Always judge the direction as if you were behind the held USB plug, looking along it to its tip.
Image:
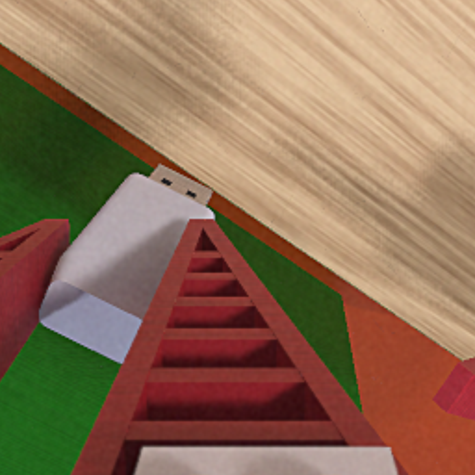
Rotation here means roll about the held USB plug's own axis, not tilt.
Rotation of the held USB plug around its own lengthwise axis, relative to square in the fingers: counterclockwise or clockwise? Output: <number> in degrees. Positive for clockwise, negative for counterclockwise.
25
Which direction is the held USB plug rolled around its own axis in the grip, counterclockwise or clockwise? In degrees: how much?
25 degrees clockwise
